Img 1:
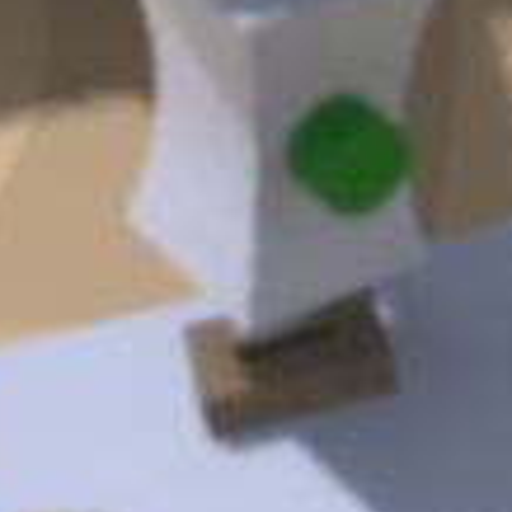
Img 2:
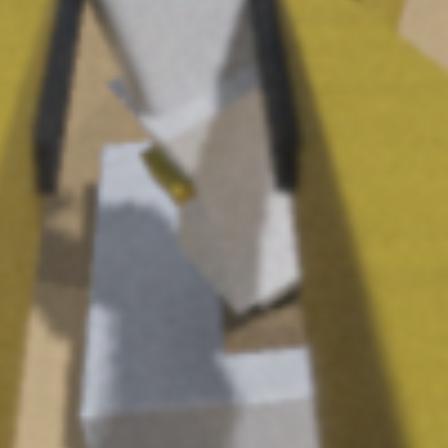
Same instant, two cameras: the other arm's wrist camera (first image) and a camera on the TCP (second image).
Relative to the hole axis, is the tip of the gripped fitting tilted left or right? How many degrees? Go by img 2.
Right, 12.5°
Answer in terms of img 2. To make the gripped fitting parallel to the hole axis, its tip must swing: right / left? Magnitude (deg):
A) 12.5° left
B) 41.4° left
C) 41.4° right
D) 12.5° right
A
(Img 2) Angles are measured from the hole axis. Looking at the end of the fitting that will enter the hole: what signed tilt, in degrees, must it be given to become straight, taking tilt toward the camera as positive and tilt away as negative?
2.4°
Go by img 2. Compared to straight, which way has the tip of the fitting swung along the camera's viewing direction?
Away from the camera
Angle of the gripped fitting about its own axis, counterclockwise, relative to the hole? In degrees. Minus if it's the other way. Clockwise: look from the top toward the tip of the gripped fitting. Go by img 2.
24.9
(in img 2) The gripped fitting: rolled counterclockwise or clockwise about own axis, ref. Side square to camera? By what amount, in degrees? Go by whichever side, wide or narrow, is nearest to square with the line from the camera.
Counterclockwise, 15.7°
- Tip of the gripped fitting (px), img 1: (277, 322)
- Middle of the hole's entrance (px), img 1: (285, 339)
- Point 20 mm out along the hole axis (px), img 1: (221, 115)
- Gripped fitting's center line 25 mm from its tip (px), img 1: (280, 9)
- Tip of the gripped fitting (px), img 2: (284, 290)
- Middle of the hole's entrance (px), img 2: (283, 300)
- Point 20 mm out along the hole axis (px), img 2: (270, 152)
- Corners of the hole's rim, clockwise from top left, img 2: (249, 299), (315, 292), (316, 302), (250, 309)
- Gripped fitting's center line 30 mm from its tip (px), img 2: (198, 73)
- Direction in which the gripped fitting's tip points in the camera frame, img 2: [0.32, 0.85, 0.42]
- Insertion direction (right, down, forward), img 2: [0.11, 0.91, 0.40]
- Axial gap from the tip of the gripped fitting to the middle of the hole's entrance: 1.6 mm
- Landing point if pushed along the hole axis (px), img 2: (284, 301)
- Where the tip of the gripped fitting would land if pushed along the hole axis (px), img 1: (282, 338)
